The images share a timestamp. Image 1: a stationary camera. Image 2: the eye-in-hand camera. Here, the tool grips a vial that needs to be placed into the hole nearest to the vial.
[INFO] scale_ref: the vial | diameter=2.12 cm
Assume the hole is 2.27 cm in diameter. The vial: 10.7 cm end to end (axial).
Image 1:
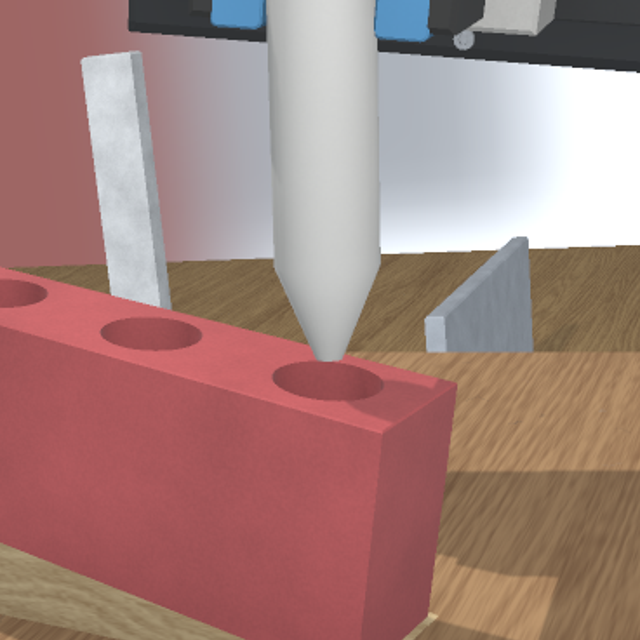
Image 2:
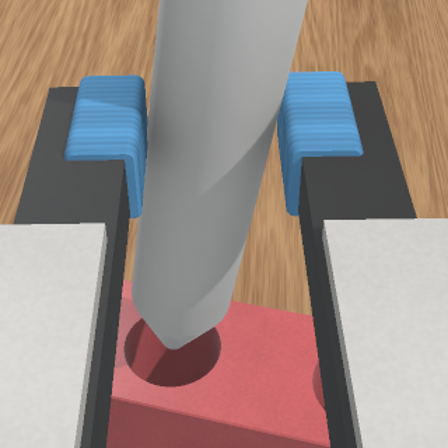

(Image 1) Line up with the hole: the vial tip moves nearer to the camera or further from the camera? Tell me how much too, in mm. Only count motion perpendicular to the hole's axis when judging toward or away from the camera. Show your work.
Image 1: tip at [329, 359], hole at [327, 380]
Image 2: tip at [173, 339], hole at [172, 345]
Let g be the gap along the axis, d the offset away from image 1's camera, and s the offset to the right in image 1
s ≈ -0.1 mm
In image 1 it looks 4.4 mm out along the axis: 0.94 g + 0.35 d = 4.4
In image 2 it looks 1.5 mm out along the axis: 0.62 g - 0.78 d - 0.1 s = 1.5
Solving: g = 4.2 mm, d = 1.4 mm
So: 1.4 mm nearer

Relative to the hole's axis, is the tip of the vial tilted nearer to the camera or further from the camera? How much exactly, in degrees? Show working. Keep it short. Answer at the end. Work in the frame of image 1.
If it were straight, the vial would be seen about 70° from end-on
It's seen about 79° from end-on
Its rear end leans 79 - 70 = 9° further from the camera, so its tip points nearer to the camera
So: 9° nearer
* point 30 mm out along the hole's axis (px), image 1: [340, 237]
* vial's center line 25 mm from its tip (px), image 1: [326, 236]
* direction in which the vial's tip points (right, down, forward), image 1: [0.05, 0.97, 0.22]
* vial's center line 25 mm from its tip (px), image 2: [184, 275]
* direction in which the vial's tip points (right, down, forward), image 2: [-0.11, 0.69, 0.72]
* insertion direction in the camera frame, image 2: [0.03, 0.78, 0.62]
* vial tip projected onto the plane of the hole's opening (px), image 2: [173, 350]
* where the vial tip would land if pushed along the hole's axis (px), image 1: [327, 377]
